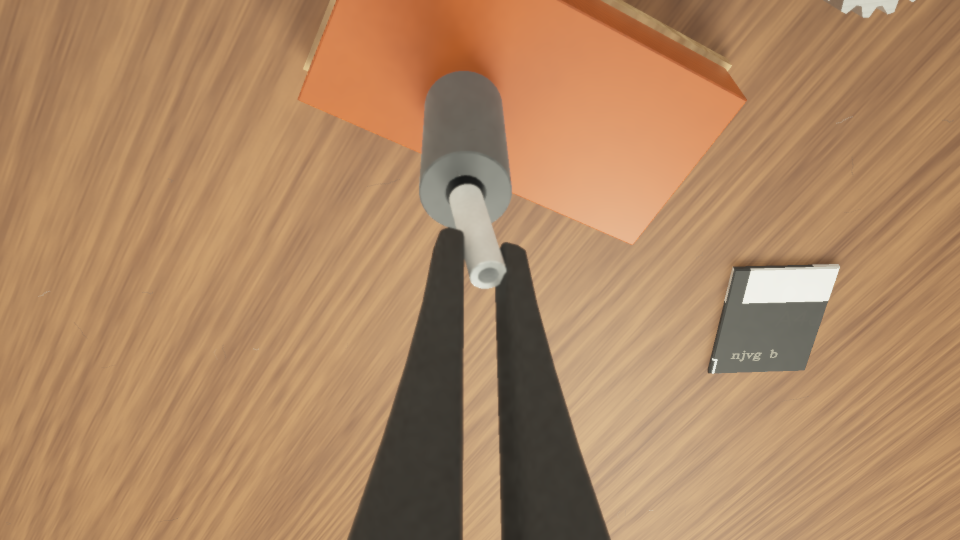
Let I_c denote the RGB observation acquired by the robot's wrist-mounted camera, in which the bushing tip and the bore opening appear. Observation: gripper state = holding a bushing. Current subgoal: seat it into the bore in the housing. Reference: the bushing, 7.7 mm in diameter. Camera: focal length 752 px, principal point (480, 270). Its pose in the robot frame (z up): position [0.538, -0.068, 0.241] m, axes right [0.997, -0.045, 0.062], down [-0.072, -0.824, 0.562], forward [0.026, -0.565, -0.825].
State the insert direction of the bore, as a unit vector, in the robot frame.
[0.04, 0.07, -1.00]
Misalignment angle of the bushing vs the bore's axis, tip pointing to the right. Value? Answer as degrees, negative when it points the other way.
-9
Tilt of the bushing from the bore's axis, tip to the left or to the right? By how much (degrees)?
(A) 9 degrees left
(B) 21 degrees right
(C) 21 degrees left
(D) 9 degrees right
A
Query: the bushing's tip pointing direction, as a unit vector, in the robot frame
[-0.12, 0.14, -0.98]
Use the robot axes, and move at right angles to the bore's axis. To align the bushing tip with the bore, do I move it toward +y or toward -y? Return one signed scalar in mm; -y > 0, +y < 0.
0.0
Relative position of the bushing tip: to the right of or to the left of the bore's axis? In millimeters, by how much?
0.0 mm
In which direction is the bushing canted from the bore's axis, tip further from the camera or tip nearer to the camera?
nearer
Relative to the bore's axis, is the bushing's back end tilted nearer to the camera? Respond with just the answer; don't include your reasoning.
no
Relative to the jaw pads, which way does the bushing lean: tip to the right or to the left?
left
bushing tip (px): (465, 198)
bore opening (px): (465, 192)
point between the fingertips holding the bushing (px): (479, 246)
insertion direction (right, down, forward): [-0.03, -0.62, 0.79]
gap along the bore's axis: 2.2 mm
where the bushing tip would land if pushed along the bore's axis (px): (465, 192)
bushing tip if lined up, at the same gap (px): (465, 198)
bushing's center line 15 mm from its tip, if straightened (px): (466, 235)
